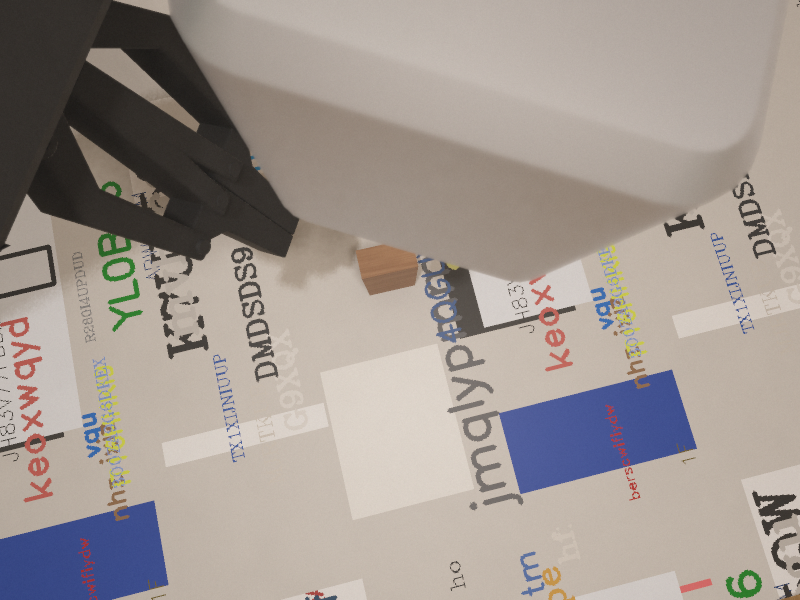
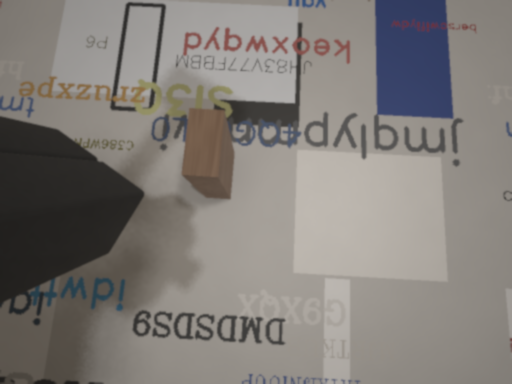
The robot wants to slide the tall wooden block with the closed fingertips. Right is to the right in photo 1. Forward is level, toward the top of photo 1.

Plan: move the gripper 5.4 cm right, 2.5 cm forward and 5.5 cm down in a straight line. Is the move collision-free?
Yes.
